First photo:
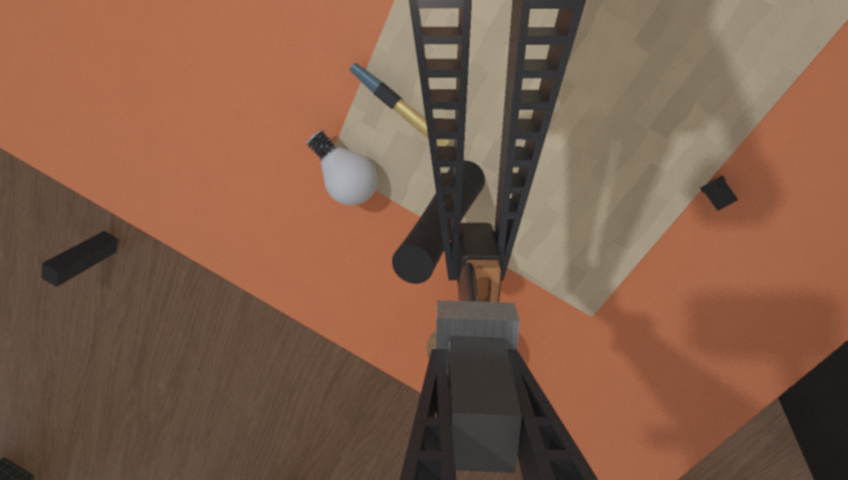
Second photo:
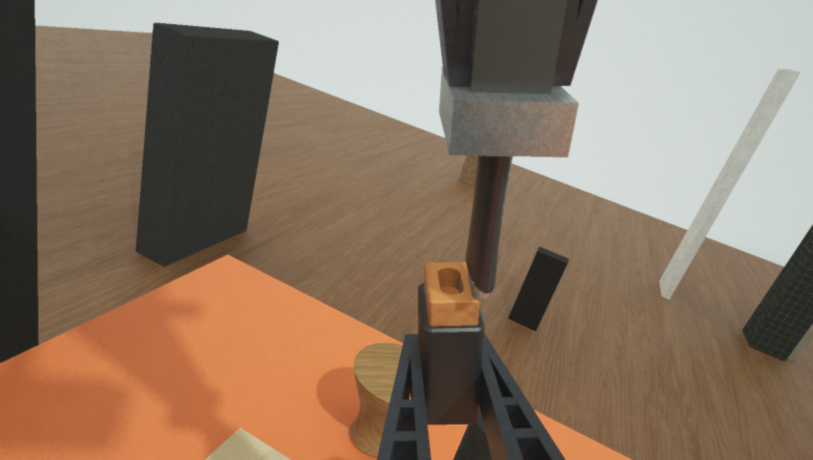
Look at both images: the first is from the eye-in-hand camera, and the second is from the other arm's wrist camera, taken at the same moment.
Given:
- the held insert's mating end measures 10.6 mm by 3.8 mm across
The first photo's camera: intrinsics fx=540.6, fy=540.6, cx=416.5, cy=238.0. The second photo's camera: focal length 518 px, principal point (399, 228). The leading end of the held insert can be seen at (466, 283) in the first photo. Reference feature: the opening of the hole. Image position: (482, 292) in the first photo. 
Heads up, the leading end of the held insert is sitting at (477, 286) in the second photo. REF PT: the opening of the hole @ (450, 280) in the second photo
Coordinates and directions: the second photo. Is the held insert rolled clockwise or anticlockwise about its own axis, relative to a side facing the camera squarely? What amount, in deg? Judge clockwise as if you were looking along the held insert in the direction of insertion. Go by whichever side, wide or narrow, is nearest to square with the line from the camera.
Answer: Anticlockwise, 12 degrees
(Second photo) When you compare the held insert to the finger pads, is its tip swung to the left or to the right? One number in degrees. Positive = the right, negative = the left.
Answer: -2
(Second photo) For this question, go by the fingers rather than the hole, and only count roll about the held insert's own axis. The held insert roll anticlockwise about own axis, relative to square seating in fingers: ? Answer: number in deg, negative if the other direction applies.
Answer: -1
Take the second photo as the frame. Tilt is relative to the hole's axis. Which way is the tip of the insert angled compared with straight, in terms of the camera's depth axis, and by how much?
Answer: Away from the camera, 4°
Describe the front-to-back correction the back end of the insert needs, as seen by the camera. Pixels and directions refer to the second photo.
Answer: Leaning away from the camera
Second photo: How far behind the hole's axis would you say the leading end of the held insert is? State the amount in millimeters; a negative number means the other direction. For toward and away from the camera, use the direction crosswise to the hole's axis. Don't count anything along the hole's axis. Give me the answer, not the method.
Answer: -2.9
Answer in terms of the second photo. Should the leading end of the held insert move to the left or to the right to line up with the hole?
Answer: Left
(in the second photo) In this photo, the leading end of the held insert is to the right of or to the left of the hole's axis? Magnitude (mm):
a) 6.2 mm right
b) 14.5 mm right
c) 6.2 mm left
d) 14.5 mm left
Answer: a
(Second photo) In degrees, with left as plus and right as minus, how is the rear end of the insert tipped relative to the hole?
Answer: -3°
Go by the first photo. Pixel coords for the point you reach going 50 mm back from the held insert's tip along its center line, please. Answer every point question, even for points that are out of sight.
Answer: (476, 372)
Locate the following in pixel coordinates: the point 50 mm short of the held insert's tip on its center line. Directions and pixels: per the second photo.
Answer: (506, 57)
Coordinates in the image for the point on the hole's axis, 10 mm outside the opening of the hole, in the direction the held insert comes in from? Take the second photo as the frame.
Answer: (451, 241)
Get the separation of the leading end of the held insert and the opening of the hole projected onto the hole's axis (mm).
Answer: 0.6 mm
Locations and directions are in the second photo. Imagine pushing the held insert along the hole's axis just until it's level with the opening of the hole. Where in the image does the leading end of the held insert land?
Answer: (477, 288)
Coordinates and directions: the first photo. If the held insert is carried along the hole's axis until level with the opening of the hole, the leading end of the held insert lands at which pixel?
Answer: (466, 282)
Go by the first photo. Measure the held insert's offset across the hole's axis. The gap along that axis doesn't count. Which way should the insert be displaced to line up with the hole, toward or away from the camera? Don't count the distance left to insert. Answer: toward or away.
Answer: away
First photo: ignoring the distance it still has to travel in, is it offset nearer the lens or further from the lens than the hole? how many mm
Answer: nearer the lens, 4.9 mm
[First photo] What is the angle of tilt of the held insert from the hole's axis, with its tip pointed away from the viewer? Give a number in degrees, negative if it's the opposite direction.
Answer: 5
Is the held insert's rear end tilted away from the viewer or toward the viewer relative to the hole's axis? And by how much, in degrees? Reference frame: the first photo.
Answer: Toward, 5 degrees
